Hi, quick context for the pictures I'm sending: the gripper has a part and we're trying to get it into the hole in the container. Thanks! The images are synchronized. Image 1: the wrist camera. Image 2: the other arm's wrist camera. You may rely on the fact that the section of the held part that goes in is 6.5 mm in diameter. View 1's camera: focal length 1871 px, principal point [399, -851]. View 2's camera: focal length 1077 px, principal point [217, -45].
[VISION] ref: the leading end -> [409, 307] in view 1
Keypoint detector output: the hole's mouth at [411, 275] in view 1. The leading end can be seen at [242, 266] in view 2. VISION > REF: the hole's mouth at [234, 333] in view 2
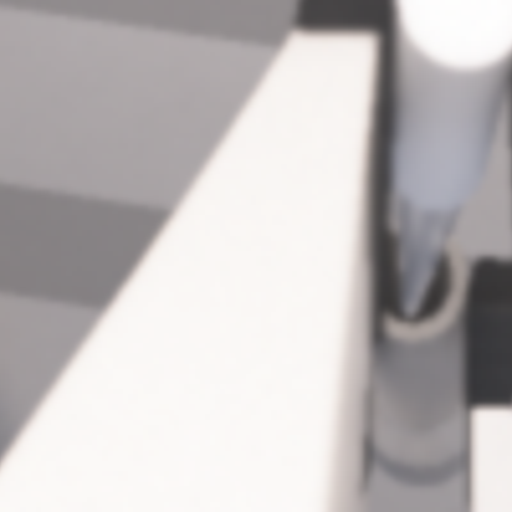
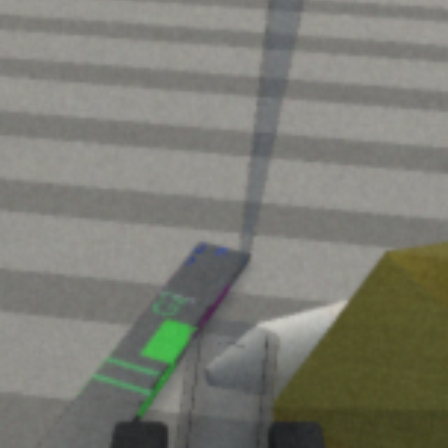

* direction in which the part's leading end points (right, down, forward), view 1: [-0.03, 0.67, 0.74]
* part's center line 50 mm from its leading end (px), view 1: [433, 172]
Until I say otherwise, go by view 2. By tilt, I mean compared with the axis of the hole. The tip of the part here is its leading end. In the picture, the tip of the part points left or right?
left
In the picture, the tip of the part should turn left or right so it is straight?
right
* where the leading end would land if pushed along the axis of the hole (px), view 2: [236, 324]
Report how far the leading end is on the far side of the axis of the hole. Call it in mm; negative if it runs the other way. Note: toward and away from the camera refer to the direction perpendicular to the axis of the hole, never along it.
-4
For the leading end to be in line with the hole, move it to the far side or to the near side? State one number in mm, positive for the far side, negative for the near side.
4
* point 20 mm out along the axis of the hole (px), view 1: [407, 227]
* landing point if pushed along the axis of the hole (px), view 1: [410, 323]
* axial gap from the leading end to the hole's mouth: 7 mm
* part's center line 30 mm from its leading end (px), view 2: [276, 60]
